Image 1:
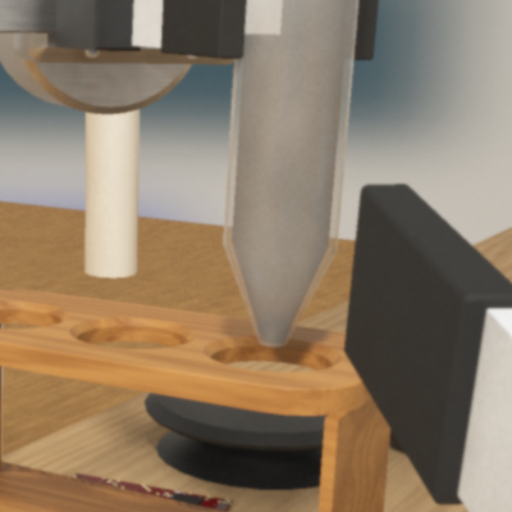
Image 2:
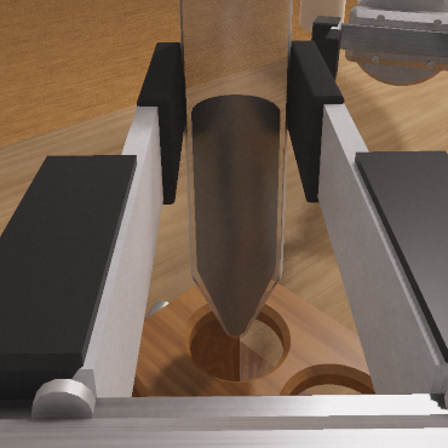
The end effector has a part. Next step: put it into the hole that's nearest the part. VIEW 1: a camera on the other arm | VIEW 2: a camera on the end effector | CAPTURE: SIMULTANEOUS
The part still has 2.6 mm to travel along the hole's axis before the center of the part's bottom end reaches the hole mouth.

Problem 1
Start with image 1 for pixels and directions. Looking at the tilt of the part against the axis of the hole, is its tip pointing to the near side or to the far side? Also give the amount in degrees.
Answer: Far side, 1°
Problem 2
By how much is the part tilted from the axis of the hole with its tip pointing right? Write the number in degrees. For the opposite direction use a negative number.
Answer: -1
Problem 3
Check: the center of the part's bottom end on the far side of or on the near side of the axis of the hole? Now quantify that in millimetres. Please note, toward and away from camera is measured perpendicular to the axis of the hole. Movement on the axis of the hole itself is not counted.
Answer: Far side, 0.1 mm
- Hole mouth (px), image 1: (271, 353)
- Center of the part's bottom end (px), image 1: (272, 343)
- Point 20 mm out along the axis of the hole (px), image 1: (276, 275)
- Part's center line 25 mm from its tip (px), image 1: (279, 245)
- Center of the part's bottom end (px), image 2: (236, 330)
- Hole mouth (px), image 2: (236, 336)
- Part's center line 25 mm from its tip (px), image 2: (236, 265)
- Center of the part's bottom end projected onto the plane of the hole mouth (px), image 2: (236, 336)
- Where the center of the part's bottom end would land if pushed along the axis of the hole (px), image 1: (271, 353)
